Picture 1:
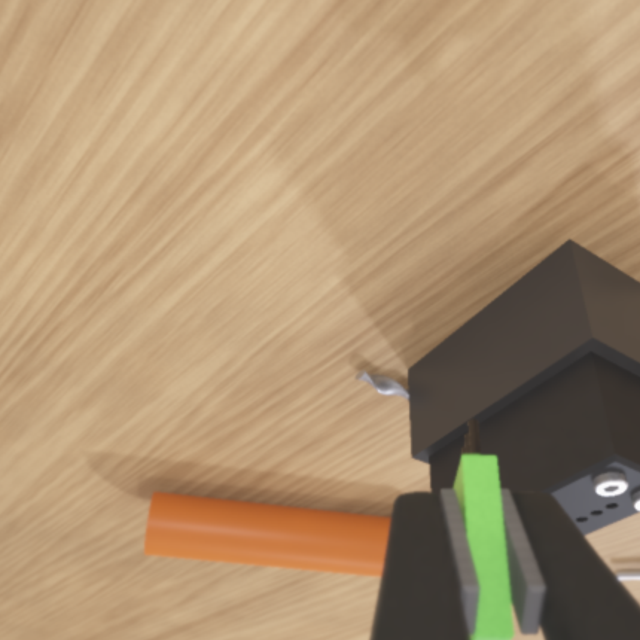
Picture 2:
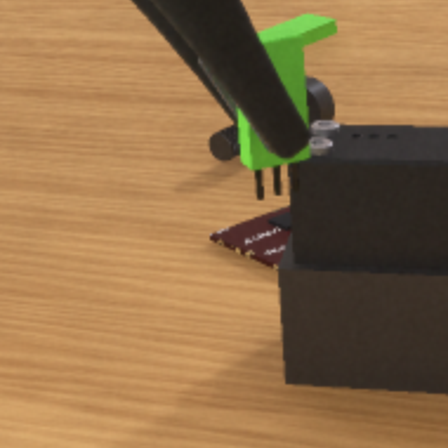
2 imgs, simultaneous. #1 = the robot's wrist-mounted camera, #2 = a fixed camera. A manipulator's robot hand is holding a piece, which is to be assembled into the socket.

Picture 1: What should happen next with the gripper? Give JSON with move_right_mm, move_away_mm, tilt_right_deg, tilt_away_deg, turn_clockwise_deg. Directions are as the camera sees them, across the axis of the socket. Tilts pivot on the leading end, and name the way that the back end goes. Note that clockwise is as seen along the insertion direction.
{"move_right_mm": 17.7, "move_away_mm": 41.1, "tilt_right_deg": 1, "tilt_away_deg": 1, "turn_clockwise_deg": 34}
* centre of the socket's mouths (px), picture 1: x=596, y=513
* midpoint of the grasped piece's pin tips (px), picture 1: x=469, y=435
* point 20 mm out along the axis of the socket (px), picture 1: x=618, y=620
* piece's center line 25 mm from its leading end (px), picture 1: x=482, y=606
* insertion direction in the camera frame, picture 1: [0.02, -0.82, 0.57]
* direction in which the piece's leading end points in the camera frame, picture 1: [0.04, -0.81, 0.58]
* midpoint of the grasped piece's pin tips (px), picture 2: x=278, y=194
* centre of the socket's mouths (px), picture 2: x=373, y=135
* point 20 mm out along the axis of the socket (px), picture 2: x=368, y=40
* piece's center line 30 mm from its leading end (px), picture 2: x=267, y=39
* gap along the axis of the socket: 4.8 mm
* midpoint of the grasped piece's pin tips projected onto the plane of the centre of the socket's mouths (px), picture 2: x=279, y=219
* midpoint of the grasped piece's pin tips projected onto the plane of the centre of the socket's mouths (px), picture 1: x=466, y=407
